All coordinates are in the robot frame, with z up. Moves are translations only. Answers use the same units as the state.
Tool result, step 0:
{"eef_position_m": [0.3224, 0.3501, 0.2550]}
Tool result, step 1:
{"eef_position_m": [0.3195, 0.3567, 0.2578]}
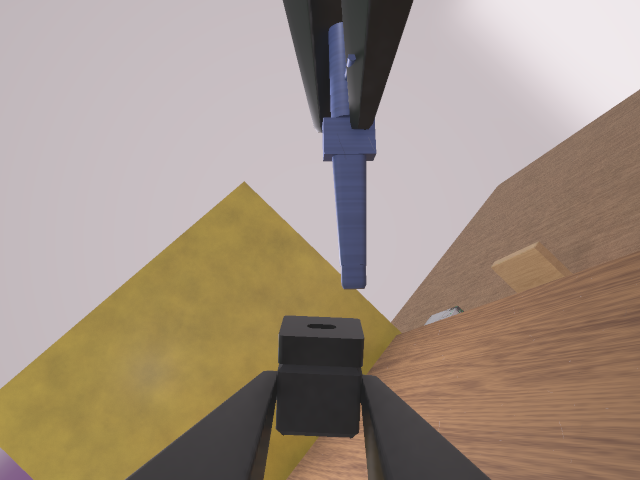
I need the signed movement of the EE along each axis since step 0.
[-0.0029, 0.0066, 0.0028]
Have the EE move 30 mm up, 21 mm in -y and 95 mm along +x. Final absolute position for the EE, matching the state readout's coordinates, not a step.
[0.4145, 0.3357, 0.2878]
